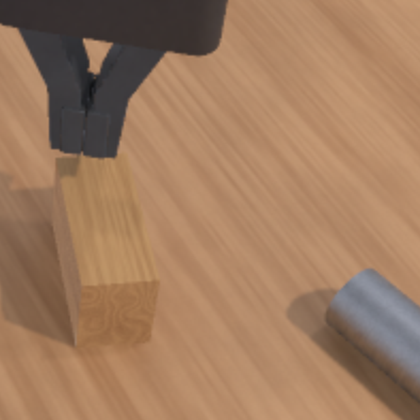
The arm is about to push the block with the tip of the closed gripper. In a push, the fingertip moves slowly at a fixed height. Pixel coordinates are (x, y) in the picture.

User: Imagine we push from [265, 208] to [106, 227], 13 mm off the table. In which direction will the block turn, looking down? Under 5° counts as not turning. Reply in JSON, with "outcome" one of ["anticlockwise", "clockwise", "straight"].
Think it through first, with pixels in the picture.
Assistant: In the picture, it goes mostly left.
The center of mass is at [102, 248]. Projected to the push's height, it's at [101, 254].
The push's line passes above the center of mass.
Pushing left, above the center of mass, turns it counterclockwise.
Answer: {"outcome": "anticlockwise"}
